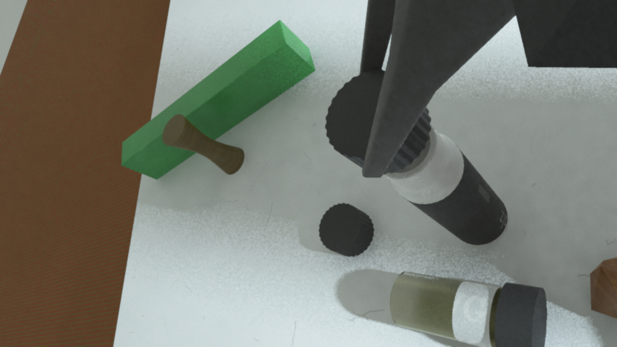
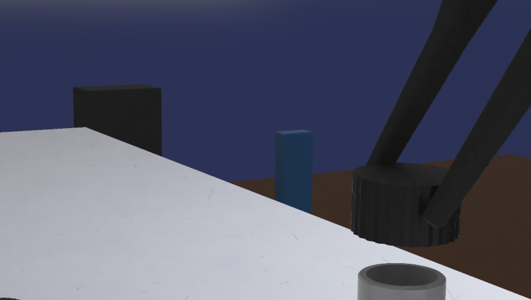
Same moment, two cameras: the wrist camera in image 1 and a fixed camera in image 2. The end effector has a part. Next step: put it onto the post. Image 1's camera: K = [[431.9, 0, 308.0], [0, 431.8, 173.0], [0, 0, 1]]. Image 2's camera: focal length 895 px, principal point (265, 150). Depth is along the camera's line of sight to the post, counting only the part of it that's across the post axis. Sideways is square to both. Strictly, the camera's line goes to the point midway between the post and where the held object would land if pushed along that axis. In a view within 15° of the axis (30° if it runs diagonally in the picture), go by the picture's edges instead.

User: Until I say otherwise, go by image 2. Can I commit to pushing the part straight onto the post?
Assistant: Yes. It's lined up and straight, so slide it straight on.
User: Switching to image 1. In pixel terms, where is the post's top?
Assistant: (403, 146)
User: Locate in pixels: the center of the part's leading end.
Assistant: (388, 132)
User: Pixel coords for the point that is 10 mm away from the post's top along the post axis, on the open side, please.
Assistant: (390, 134)
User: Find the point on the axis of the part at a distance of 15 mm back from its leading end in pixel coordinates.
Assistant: (366, 113)
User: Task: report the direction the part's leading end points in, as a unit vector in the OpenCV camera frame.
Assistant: [0.58, 0.31, 0.75]
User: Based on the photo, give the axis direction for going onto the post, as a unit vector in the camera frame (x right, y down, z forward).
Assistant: [0.58, 0.35, 0.74]
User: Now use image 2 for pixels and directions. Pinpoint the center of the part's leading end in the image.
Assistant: (404, 231)
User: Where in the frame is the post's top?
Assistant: (401, 274)
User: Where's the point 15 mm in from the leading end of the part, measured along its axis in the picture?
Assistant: (407, 175)
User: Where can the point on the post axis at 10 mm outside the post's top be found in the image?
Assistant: (402, 238)
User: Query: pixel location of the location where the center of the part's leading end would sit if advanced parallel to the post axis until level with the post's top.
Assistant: (403, 275)
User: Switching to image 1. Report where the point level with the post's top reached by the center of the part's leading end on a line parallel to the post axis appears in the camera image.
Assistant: (403, 147)
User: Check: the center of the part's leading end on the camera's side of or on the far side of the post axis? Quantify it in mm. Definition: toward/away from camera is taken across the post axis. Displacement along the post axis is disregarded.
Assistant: Camera's side, 0.3 mm
